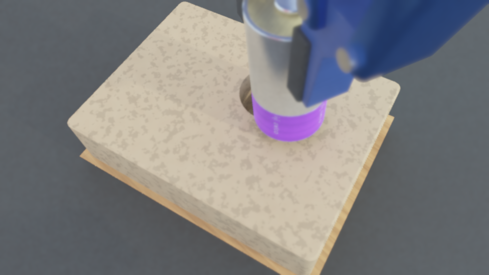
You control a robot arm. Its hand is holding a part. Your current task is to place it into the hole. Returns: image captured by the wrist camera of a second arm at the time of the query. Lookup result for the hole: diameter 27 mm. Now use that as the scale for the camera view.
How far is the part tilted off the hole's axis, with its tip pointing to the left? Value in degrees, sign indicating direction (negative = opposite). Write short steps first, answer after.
Tip at (288, 111)
30 mm back along its center line: (290, 56)
If it were straight, that would be at (293, 55)
The difference has a component of 3.3 px to the left
At about 3.31 px/mm, that's 3.3 / 3.31 = 1.0 mm
Its rear end leans asin(1.0 / 30) = 2° that way, so its tip points to the right
So: -2

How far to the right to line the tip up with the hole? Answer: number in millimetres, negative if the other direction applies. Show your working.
Tip at (288, 111), hole at (273, 92)
Gap along the axis ≈ 3.9 mm
Pushed straight in, it lands at (288, 117)
Its miss has a component of 16.4 px to the right
Scale that way ≈ 2.6 px/mm
Offset = 16.4 / 2.6 = 6.3 mm
So: -6.3

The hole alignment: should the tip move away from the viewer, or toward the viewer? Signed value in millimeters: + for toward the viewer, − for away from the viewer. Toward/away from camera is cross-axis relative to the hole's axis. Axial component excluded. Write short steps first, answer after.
Tip at (288, 111), hole at (273, 92)
Gap along the axis ≈ 3.9 mm
Pushed straight in, it lands at (288, 117)
Its miss has a component of 24.4 px toward the viewer
Scale that way ≈ 2.1 px/mm
Offset = 24.4 / 2.1 = 11.6 mm
So: -11.6

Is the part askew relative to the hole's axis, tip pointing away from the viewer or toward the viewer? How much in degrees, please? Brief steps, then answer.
If it were straight, the part would be seen about 35° from end-on
It's seen about 34° from end-on
Its rear end leans 35 - 34 = 1° toward the viewer, so its tip points away from the viewer
So: 1° away

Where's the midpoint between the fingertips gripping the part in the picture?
(288, 45)

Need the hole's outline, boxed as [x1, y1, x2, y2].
[239, 66, 307, 120]

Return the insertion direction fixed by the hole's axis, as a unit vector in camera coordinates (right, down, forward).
[0.05, 0.51, 0.86]

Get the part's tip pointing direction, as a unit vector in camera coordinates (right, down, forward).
[0.08, 0.51, 0.86]
